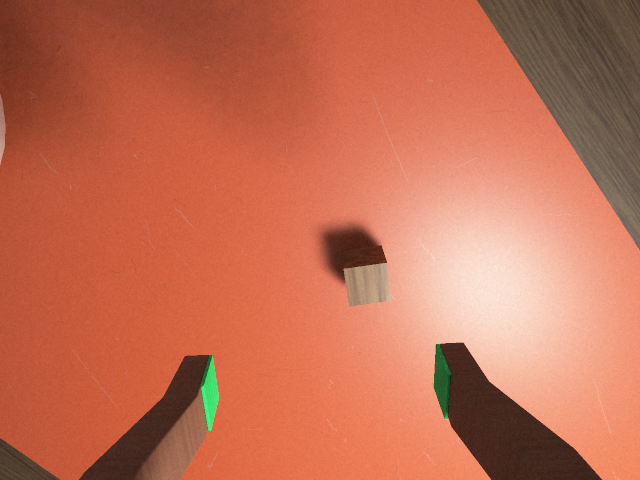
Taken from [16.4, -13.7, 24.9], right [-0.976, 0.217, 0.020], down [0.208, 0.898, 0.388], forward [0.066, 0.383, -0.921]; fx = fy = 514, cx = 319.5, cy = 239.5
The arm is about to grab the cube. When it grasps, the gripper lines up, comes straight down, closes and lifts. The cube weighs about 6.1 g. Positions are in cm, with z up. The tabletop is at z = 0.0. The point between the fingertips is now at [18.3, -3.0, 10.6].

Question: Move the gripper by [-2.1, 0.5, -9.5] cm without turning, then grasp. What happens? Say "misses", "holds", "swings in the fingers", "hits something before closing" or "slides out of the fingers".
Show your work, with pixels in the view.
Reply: Open fingertips: [289, 259] and [434, 252]
Their height above the table: 1.1 cm
Way in: clear.
The fingers overlap it by 1.1 cm from their tips.
Width at the pads: 2.1 cm
Once gripped, the pads press on it head-on.
Weight: about 6.1 g
Center of mass: [365, 275], 0.8 cm horizontally from the middle of where it's gripped
The pads can hold that.
Answer: holds

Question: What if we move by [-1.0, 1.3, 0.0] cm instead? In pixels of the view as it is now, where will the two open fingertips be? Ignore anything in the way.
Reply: [254, 401] and [467, 391]

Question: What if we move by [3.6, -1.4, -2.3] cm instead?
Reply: [122, 325] and [319, 315]

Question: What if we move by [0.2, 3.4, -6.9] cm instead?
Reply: [255, 343] and [407, 336]

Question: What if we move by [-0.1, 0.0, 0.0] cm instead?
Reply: [217, 376] and [435, 365]

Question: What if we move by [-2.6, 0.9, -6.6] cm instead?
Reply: [300, 290] and [461, 282]

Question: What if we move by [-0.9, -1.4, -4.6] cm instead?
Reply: [247, 274] and [427, 265]

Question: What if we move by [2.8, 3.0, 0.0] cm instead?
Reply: [165, 456] and [368, 446]

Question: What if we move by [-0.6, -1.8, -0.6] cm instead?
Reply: [219, 318] and [439, 308]
